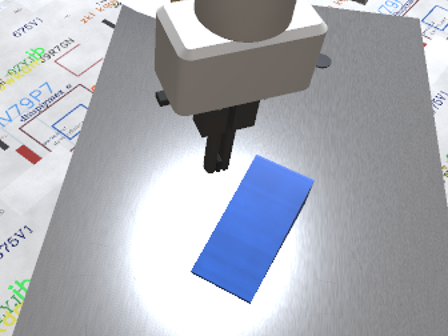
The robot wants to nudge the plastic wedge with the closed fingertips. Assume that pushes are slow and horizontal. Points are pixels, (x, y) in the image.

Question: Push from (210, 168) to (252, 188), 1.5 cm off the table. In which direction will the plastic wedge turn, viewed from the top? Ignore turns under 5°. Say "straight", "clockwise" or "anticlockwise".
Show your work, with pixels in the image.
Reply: In the image, it goes mostly right.
The center of mass is at (260, 215).
The push's line passes above the center of mass.
Pushing right, above the center of mass, turns it clockwise.
Answer: clockwise
